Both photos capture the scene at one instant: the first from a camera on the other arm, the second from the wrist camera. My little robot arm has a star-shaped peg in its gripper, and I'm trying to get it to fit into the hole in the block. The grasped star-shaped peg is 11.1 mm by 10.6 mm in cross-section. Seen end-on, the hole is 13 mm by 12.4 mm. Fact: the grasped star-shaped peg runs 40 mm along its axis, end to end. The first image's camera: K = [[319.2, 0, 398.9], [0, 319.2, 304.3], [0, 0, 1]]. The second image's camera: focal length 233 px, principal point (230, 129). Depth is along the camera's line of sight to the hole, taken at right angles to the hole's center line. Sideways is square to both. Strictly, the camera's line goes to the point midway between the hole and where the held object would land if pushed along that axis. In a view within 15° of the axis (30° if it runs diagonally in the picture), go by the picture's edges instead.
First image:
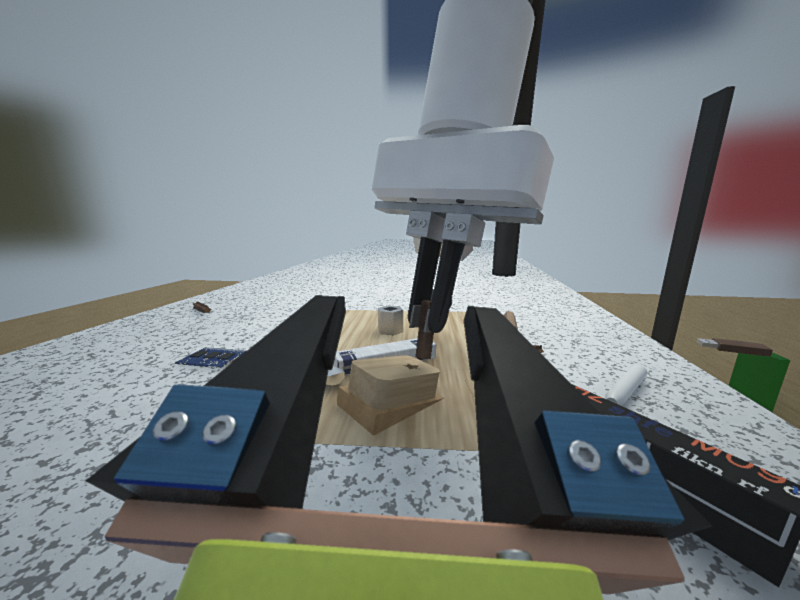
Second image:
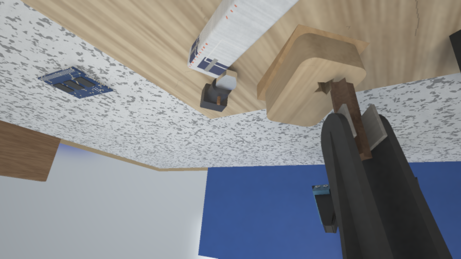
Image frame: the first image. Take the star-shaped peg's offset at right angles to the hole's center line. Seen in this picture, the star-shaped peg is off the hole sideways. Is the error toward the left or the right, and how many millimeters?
Toward the right, 6.6 mm

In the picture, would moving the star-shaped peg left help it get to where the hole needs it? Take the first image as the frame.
Yes

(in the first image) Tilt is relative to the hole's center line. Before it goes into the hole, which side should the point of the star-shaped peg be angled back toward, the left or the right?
It should be angled back toward the left.

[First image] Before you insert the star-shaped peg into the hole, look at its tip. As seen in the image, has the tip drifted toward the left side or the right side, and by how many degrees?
The right side, 3 degrees

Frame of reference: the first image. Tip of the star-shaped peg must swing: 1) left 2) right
1

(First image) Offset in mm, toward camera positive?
-5.9 mm

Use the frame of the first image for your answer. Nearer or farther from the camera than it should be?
farther

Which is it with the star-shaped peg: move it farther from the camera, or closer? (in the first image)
Move it closer to the camera, 5.9 mm.
